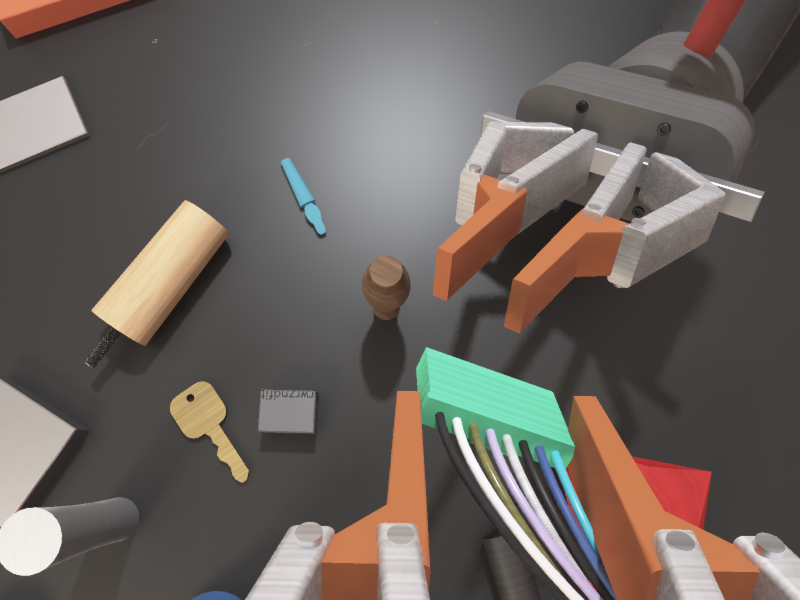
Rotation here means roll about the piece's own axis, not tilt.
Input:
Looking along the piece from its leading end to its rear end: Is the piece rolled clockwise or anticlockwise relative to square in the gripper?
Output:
anticlockwise
